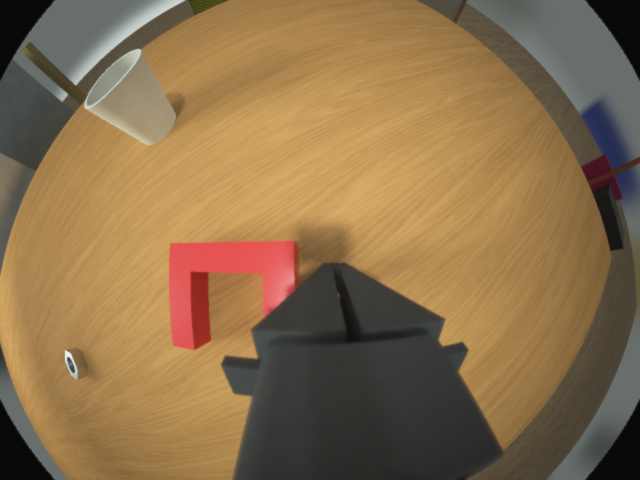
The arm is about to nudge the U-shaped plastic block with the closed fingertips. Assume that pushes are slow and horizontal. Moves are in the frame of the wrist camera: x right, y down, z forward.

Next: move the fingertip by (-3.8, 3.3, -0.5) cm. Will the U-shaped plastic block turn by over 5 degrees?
Yes.

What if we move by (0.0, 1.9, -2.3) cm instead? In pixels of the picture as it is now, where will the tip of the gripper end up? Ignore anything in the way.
(336, 307)
